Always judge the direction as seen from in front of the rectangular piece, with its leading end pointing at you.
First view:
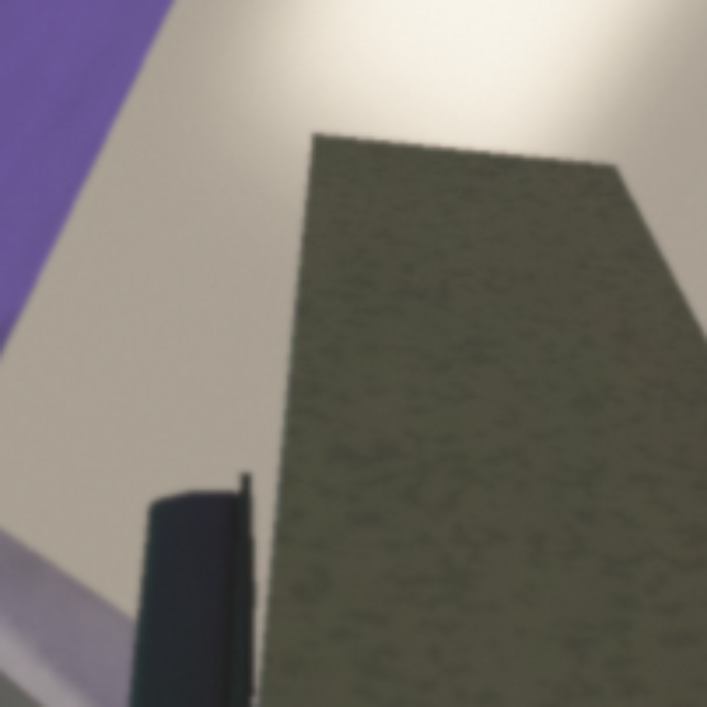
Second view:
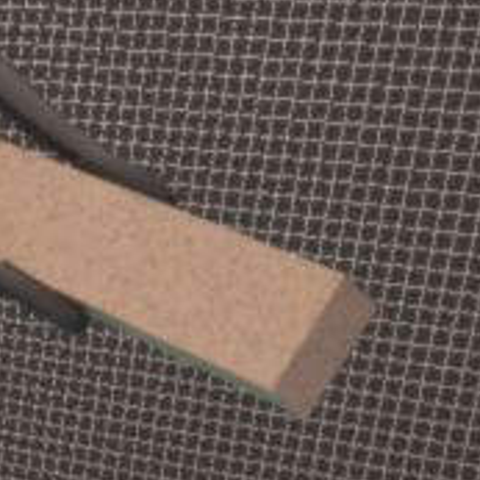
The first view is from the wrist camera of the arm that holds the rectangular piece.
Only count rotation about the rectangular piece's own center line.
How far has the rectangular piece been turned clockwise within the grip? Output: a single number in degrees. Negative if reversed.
-7
